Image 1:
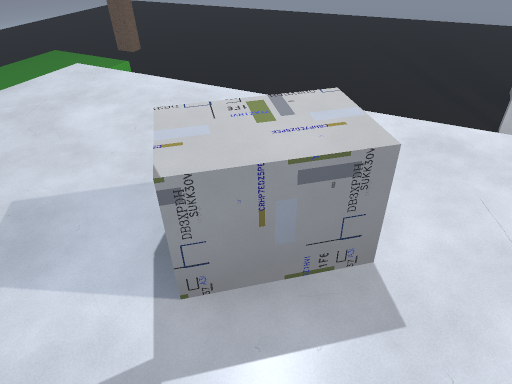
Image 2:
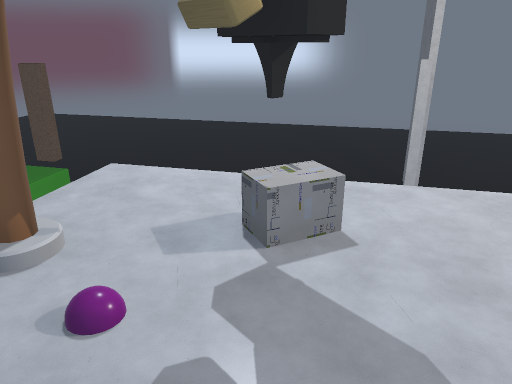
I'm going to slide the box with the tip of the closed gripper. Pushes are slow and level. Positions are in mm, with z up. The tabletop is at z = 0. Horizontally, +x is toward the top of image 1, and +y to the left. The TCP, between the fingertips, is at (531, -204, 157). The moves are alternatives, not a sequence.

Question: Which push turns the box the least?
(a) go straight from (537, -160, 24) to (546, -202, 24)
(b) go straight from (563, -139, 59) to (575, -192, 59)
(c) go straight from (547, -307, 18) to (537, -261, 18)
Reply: (a)

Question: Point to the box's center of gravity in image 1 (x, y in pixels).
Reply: (264, 185)

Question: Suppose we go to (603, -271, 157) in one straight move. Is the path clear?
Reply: Yes.

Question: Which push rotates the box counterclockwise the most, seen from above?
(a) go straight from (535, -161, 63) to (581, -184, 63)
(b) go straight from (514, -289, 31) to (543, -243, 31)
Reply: (b)

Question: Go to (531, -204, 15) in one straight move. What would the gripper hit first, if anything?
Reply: The box

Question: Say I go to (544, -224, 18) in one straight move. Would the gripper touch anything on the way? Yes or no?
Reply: Yes

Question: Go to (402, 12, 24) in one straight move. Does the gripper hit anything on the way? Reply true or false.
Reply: false
